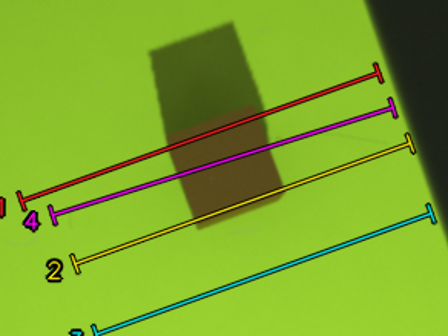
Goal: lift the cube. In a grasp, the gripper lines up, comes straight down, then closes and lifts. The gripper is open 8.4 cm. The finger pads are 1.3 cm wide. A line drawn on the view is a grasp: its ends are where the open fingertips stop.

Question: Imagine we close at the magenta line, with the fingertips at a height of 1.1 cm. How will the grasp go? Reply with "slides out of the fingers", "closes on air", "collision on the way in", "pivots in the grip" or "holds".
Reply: holds
